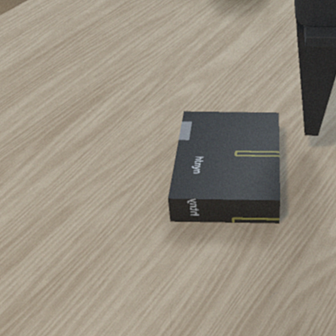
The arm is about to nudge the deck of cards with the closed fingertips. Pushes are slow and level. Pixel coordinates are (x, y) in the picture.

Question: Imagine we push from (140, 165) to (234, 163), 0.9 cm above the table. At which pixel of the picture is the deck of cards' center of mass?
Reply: (228, 163)

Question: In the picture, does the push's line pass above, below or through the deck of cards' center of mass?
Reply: Through it

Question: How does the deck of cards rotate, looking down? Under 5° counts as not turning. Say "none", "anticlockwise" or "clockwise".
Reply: none
